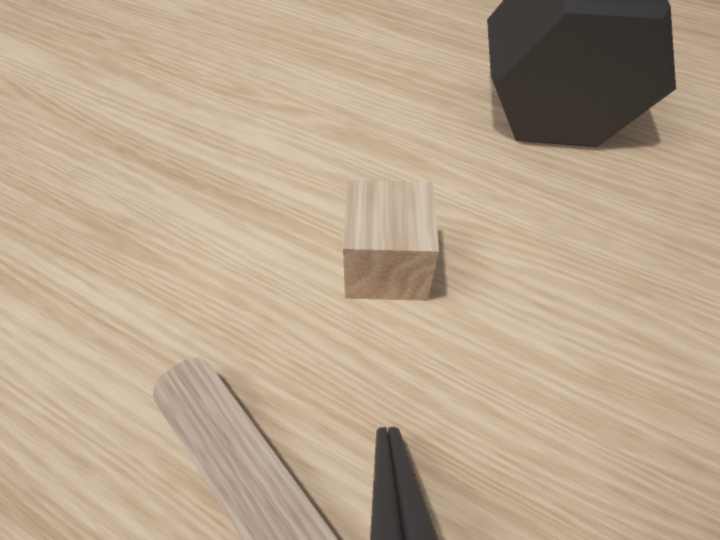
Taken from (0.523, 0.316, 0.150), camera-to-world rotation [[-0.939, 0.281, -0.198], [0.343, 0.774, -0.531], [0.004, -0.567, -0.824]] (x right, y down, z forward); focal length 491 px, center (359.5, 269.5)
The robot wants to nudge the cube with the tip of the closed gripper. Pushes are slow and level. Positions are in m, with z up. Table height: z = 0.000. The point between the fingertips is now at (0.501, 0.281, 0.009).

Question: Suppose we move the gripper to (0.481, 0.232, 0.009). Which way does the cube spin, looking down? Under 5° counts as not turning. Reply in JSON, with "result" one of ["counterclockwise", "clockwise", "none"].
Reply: {"result": "none"}

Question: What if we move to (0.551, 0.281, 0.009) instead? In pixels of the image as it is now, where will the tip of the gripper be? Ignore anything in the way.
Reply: (211, 500)

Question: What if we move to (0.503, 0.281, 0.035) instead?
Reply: (383, 406)
